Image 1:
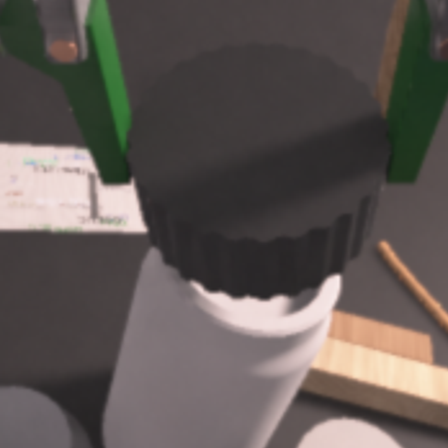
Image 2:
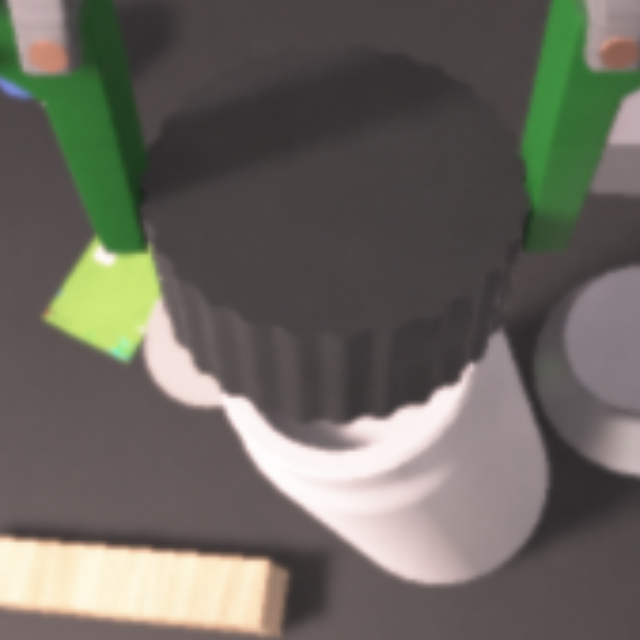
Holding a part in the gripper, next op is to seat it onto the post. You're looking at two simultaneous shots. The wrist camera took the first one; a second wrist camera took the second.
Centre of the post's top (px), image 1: x=252, y=254
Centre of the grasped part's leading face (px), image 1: x=258, y=196
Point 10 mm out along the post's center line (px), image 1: x=262, y=229
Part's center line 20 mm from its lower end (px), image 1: x=258, y=143
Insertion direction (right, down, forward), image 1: [-0.26, 0.73, 0.64]
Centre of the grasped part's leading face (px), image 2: x=334, y=271
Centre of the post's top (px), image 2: x=344, y=341
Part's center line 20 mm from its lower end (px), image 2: x=334, y=193
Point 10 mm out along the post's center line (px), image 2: x=329, y=320
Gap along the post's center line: 24 mm
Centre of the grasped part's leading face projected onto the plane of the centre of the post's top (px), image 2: x=369, y=324
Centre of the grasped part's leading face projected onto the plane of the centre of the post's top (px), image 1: x=234, y=258
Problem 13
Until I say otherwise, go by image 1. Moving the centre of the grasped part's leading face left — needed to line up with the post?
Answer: No
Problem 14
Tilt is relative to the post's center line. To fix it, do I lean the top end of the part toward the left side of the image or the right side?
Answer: Right side
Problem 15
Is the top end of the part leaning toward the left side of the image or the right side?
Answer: Left side
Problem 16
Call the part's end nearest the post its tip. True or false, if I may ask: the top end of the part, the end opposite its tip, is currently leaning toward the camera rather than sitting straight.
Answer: True
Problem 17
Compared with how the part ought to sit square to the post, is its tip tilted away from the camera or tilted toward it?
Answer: Away from the camera
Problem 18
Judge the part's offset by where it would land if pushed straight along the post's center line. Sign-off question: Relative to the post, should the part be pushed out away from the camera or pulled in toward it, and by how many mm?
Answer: Out away from the camera, 4 mm
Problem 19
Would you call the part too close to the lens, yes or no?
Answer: Yes
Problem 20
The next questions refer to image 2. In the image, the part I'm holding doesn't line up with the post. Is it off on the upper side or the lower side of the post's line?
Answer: upper
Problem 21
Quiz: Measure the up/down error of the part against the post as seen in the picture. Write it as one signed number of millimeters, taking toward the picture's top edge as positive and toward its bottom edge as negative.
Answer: +3 mm
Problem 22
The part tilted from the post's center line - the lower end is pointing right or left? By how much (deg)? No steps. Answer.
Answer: Left, 15°
